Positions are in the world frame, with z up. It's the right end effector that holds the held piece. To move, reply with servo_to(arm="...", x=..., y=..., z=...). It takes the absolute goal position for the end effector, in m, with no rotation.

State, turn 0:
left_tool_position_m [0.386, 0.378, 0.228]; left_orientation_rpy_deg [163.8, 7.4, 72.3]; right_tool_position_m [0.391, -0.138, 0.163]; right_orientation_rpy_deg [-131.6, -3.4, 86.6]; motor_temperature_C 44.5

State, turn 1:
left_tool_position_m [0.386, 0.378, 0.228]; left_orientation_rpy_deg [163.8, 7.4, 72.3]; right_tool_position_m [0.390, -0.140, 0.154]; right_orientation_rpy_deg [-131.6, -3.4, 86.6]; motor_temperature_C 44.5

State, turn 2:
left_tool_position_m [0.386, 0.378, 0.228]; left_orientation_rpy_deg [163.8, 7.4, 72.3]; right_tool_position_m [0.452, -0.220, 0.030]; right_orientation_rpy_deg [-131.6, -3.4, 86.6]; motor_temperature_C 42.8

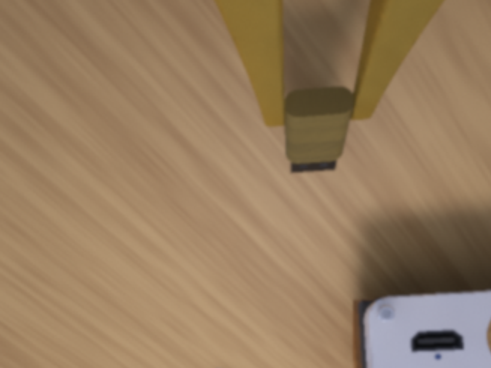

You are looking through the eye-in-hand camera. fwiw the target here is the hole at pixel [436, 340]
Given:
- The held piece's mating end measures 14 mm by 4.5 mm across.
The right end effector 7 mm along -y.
servo_to(arm="right", x=0.452, y=-0.227, z=0.030)
